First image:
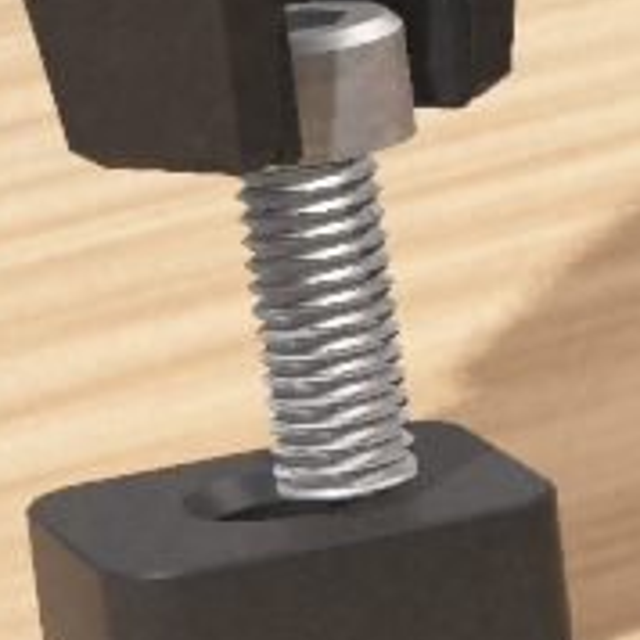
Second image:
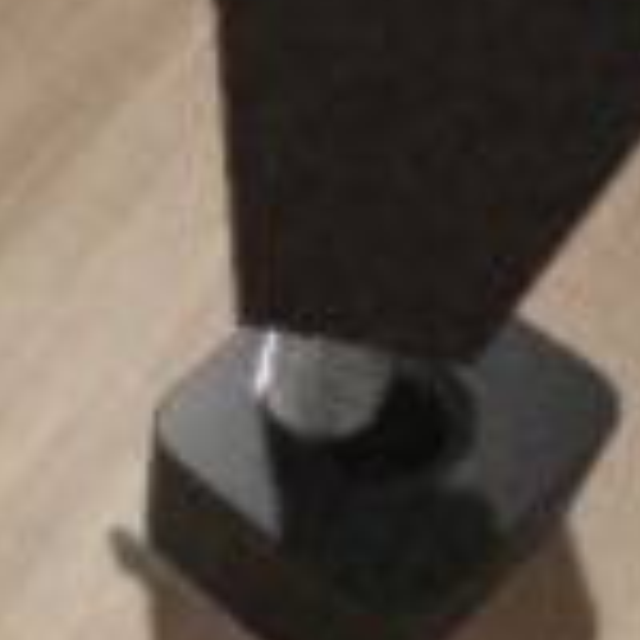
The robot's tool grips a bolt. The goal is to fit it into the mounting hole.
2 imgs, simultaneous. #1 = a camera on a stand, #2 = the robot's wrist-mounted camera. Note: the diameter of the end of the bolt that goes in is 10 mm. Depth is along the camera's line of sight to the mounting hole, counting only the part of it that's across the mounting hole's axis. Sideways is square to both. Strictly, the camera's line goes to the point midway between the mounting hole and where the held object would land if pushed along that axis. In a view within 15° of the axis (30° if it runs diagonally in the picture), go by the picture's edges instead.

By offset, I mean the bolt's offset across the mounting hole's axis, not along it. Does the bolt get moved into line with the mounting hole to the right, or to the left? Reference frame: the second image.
right
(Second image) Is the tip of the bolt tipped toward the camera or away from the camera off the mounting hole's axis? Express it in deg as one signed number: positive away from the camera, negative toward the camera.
-0.5
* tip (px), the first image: (348, 484)
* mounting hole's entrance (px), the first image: (282, 493)
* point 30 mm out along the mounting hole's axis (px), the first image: (230, 64)
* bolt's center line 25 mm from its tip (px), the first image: (299, 124)
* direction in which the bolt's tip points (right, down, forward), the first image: [0.12, 0.98, 0.17]
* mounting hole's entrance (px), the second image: (391, 412)
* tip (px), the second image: (318, 391)
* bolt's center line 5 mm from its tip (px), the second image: (328, 358)
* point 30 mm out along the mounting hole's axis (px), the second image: (470, 179)
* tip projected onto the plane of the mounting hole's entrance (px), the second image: (316, 398)
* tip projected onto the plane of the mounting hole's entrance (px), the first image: (349, 499)
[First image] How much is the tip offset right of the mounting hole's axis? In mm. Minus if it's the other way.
4.5
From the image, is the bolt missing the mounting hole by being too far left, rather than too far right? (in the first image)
No
